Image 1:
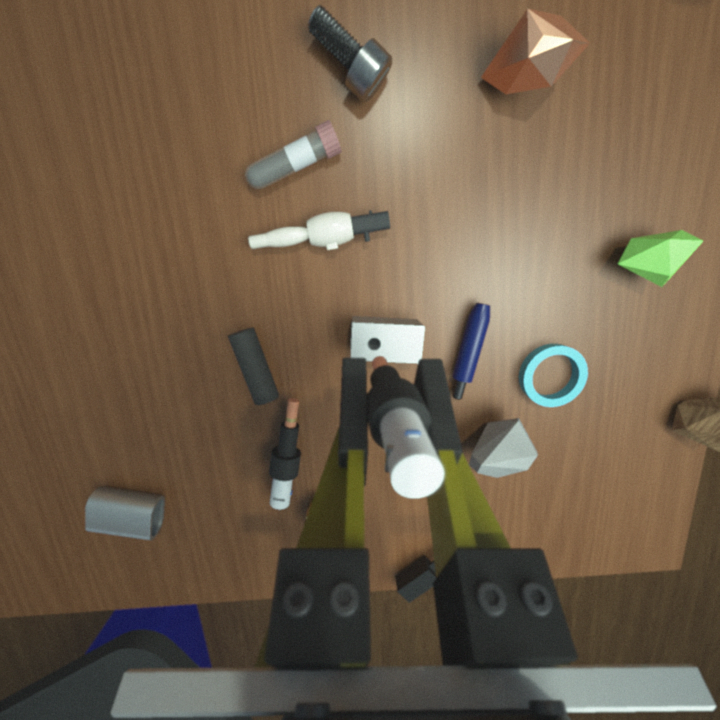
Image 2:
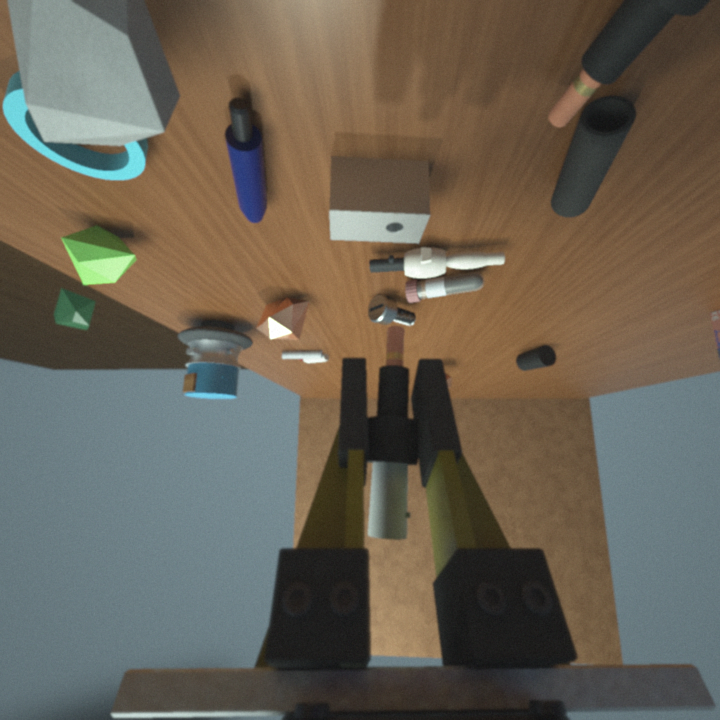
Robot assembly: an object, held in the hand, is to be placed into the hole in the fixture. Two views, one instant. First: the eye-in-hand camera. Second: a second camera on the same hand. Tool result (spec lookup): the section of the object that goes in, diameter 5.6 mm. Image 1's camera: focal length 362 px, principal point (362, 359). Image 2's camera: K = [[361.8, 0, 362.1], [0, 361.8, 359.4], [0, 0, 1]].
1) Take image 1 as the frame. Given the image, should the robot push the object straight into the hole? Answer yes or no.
No. Swing the object's back end 3° left and 6° up in the image, pivoting on its tip. Move the object 1 mm down in the image. Then guide it straight in.
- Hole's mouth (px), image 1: (374, 344)
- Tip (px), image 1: (379, 362)
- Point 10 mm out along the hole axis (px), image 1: (375, 349)
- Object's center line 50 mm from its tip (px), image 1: (405, 441)
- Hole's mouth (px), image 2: (394, 227)
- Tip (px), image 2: (395, 328)
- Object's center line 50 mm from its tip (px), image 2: (389, 488)
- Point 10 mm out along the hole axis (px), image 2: (395, 253)
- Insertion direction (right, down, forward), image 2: [0.01, -0.98, 0.21]
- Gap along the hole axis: 36 mm
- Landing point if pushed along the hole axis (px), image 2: (394, 230)
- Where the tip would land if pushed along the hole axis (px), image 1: (374, 341)
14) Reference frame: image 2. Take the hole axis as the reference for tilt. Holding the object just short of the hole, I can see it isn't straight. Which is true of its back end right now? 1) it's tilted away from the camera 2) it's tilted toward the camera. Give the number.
2
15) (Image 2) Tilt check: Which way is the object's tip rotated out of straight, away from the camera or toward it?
The tip is rotated 6° away from the camera.
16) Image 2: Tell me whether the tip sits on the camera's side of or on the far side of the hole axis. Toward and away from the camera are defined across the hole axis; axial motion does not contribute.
Far side
